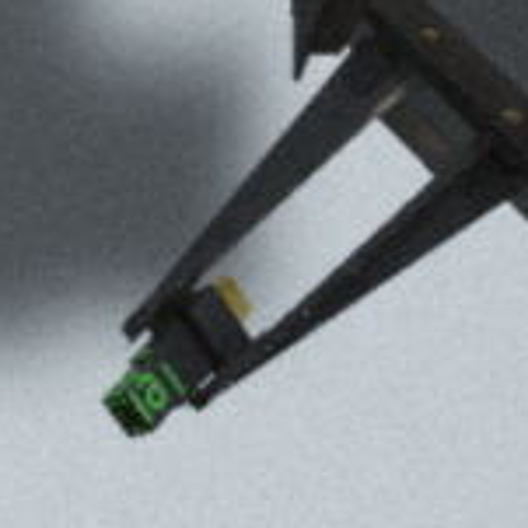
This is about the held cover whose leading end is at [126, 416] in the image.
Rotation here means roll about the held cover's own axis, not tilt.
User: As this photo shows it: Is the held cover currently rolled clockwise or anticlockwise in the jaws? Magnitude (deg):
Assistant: 20 degrees clockwise
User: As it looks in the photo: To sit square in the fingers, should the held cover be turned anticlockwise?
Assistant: Yes
